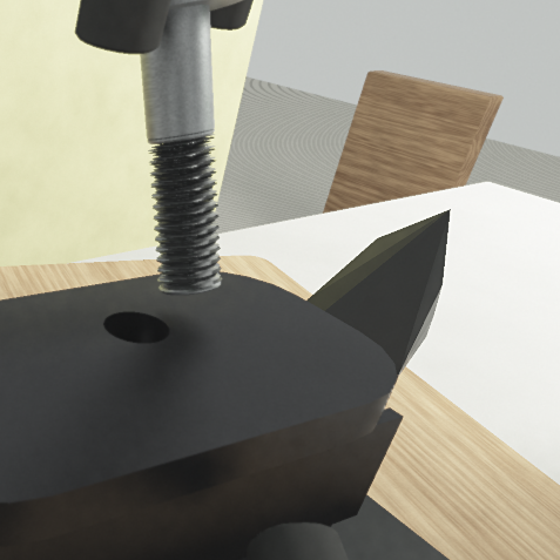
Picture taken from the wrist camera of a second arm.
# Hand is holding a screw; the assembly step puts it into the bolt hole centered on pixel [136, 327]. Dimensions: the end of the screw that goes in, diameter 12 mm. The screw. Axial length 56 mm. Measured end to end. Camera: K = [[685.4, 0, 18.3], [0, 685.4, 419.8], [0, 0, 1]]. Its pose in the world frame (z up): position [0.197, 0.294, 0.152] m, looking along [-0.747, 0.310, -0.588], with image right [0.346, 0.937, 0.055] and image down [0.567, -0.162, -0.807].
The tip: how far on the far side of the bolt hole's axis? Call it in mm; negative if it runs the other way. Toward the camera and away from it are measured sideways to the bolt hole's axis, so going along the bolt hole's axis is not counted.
+10
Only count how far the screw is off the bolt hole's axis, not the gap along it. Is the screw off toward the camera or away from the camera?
away from the camera
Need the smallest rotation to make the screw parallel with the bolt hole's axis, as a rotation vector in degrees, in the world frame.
[-7, 16, 0]
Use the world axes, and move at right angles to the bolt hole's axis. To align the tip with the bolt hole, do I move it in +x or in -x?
+x
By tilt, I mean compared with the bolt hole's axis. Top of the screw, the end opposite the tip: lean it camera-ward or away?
Camera-ward
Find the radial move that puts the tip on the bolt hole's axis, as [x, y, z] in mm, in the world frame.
[3.5, -12.5, 0.0]
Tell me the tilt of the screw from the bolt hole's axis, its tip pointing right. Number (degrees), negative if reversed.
+15
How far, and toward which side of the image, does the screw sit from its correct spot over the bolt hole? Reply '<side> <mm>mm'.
right 8mm
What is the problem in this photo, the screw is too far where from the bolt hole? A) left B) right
B
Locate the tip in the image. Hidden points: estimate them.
(189, 287)
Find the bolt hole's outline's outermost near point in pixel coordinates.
(132, 342)
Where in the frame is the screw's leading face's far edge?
(191, 279)
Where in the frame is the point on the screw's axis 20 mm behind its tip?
(183, 177)
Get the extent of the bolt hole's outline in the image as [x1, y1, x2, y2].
[103, 311, 169, 343]
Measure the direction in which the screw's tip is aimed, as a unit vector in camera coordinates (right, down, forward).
[0.16, 0.90, 0.40]
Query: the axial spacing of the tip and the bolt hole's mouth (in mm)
5 mm
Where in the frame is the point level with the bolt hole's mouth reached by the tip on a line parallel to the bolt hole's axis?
(184, 310)
